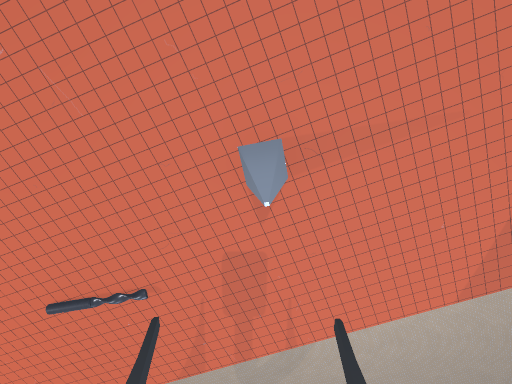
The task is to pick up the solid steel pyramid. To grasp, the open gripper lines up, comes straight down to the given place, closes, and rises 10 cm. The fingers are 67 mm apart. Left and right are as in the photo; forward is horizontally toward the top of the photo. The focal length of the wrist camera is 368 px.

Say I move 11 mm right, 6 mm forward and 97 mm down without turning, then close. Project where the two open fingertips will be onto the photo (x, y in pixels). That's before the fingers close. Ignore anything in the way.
(211, 187) and (321, 189)

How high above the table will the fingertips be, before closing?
39 mm

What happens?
It's held firmly, and lifts cleanly.
